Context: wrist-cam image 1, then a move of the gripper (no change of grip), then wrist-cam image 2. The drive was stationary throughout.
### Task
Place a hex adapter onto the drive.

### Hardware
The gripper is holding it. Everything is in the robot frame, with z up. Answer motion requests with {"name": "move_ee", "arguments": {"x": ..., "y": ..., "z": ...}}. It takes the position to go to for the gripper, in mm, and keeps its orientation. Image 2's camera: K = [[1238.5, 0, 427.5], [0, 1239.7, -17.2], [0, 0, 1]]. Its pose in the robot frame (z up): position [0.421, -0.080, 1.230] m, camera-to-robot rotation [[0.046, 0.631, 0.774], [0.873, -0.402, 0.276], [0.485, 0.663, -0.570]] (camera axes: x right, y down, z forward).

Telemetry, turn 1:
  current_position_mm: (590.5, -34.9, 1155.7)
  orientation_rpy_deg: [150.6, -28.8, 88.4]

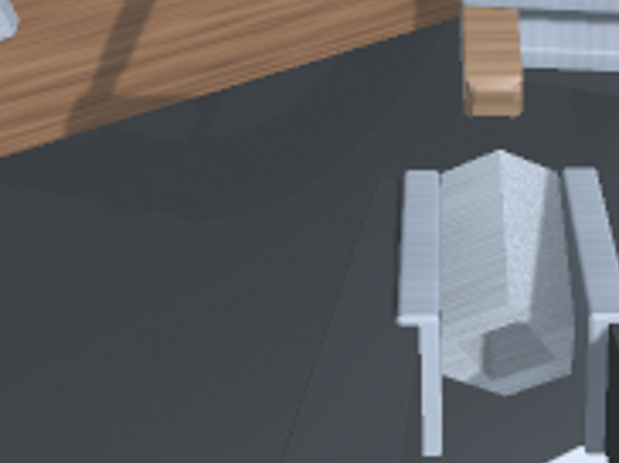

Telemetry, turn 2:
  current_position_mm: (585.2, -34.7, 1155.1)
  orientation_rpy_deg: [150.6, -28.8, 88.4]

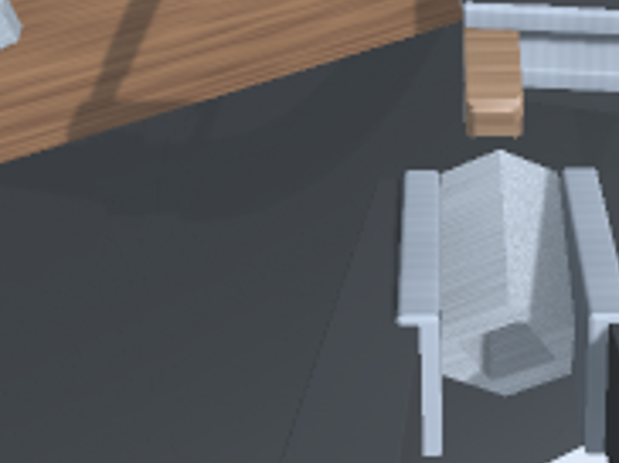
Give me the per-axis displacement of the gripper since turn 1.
(-5.3, 0.2, -0.6)
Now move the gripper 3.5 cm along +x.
{"name": "move_ee", "arguments": {"x": 620.2, "y": -34.7, "z": 1155.1}}
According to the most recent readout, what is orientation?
[150.6, -28.8, 88.4]
